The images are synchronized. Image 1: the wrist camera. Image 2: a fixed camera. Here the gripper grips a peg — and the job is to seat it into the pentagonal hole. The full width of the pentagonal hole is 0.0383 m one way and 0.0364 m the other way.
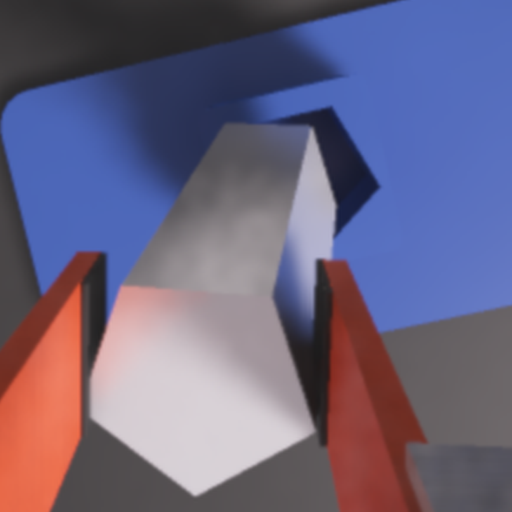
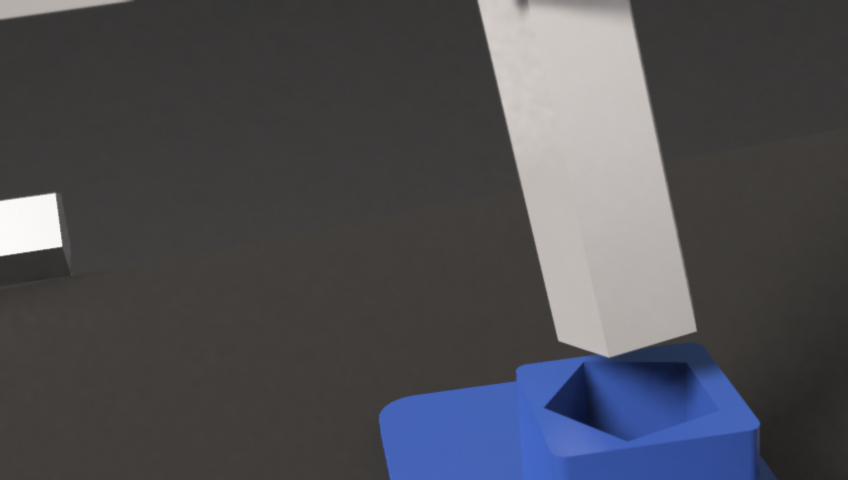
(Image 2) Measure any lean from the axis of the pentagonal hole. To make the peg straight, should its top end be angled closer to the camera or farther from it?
It should be angled closer to the camera.
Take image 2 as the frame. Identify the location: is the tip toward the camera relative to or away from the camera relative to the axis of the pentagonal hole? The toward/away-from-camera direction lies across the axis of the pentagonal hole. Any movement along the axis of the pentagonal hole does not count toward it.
away
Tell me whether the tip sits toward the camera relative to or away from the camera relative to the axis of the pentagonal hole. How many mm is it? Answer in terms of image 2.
8.4 mm away
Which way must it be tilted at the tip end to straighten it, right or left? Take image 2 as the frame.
left
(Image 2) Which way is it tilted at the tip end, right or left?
right
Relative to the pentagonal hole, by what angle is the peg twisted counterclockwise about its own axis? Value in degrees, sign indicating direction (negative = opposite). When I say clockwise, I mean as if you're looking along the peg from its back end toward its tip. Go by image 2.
-15
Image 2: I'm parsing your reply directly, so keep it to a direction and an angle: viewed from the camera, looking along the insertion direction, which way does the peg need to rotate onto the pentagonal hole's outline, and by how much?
counterclockwise 15°
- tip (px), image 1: [267, 181]
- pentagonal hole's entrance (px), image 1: [300, 179]
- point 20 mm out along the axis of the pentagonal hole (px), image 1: [304, 189]
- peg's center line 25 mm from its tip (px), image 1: [255, 214]
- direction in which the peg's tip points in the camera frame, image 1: [0.18, -0.25, 0.95]
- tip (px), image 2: [633, 327]
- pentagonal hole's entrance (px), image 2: [631, 395]
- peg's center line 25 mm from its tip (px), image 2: [609, 222]
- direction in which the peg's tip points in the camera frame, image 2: [0.24, 0.94, 0.24]
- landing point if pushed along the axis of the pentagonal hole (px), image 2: [634, 377]
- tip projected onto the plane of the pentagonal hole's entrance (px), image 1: [266, 175]
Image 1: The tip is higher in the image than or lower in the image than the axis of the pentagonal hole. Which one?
higher
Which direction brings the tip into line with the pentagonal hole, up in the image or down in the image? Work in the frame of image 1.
down
